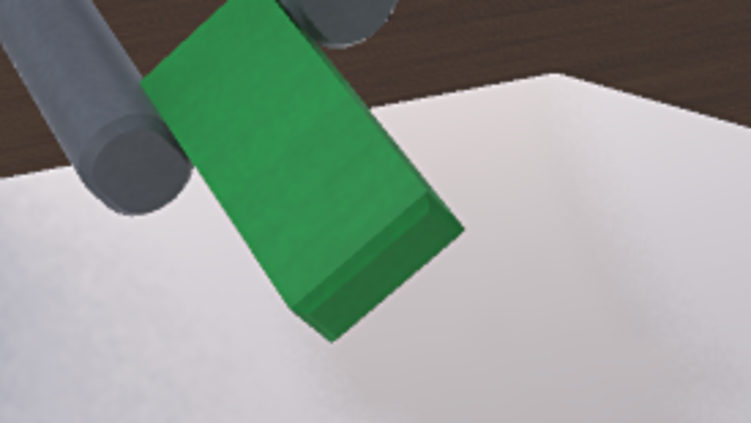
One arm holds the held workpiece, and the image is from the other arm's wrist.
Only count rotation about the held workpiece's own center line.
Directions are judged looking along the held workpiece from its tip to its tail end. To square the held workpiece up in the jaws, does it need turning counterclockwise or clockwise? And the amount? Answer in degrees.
Clockwise, 3.0°
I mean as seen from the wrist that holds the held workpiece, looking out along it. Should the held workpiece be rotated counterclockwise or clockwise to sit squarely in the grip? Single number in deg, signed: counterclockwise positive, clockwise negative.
3.0
